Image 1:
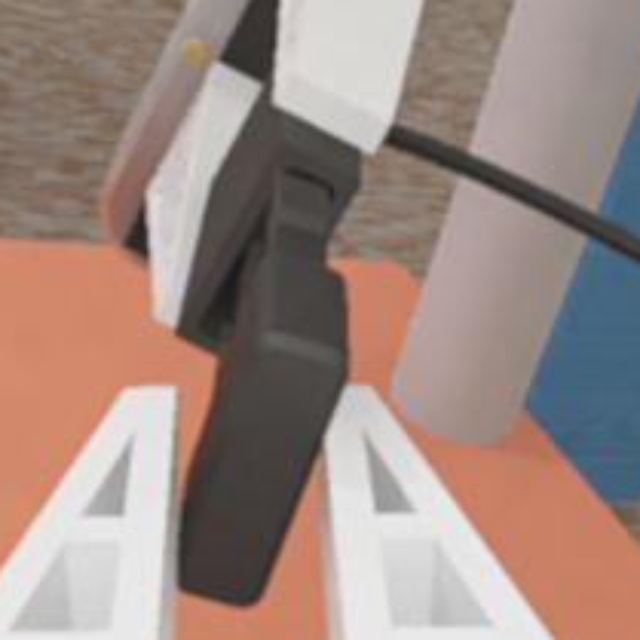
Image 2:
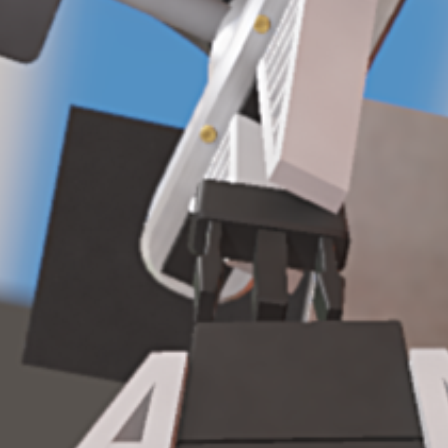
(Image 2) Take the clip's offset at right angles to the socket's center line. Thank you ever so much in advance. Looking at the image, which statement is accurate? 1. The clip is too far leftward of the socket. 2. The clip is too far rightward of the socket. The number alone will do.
1
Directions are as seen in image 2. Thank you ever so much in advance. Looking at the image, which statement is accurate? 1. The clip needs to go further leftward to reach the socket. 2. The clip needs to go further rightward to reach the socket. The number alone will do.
2
